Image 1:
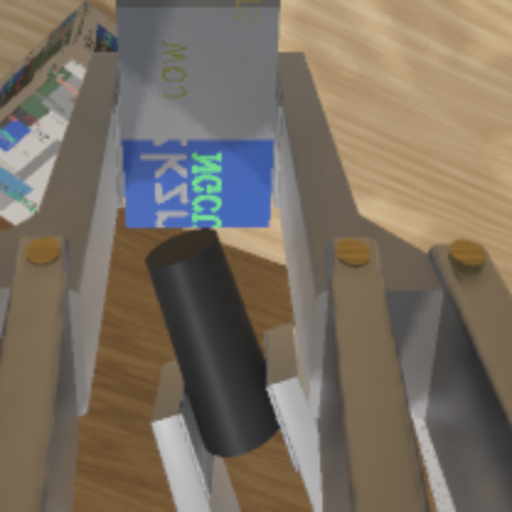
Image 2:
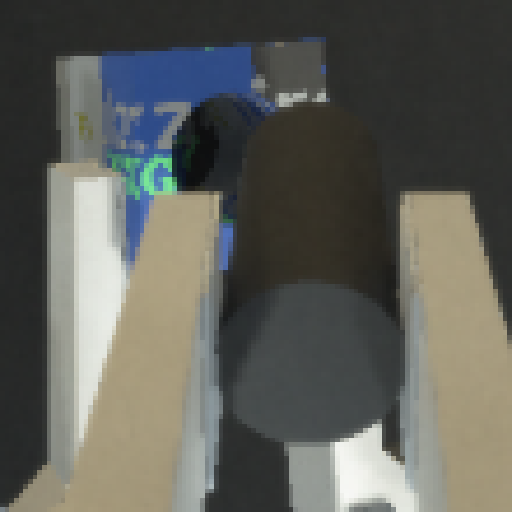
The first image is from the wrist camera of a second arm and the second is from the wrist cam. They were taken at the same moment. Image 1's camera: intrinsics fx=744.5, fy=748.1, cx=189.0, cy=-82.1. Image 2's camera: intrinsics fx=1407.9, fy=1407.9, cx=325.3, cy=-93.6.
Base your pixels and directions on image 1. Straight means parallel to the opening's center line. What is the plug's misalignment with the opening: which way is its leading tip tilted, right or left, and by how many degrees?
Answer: Left, 19 degrees
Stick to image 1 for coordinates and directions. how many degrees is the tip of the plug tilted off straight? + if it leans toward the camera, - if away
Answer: -26°
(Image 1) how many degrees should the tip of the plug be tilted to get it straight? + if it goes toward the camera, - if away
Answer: +26°
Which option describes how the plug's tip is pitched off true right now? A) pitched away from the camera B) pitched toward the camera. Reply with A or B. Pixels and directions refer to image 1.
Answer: A
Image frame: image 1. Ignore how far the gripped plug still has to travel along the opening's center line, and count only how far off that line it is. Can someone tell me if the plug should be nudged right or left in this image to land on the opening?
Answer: It should be nudged right.
